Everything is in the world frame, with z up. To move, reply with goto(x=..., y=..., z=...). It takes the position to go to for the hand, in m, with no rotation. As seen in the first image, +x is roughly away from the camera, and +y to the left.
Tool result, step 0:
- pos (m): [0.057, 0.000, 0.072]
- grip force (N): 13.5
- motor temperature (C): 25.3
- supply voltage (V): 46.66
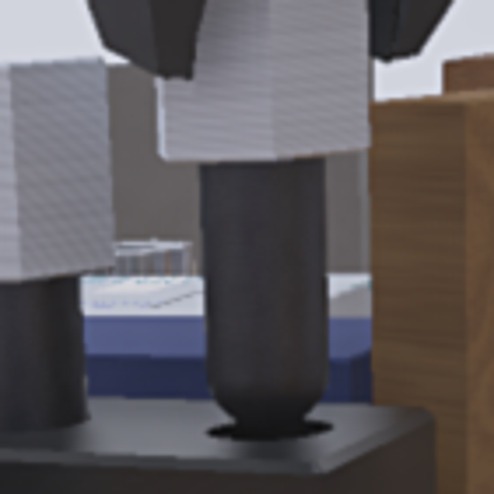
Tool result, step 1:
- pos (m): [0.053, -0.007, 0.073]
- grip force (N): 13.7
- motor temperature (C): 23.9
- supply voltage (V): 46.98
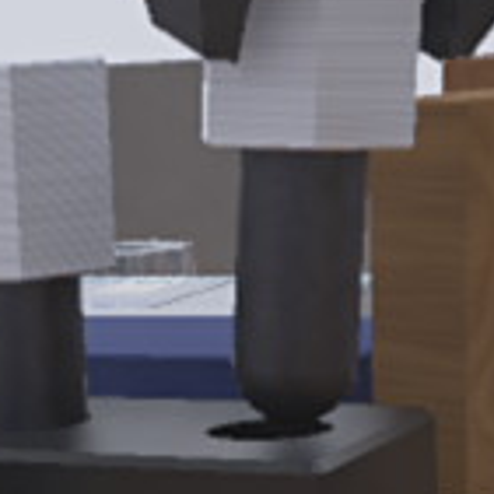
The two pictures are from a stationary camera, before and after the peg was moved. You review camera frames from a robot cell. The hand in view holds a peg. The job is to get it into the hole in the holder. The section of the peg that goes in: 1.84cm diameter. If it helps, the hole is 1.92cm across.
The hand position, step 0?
[0.057, 0.000, 0.072]
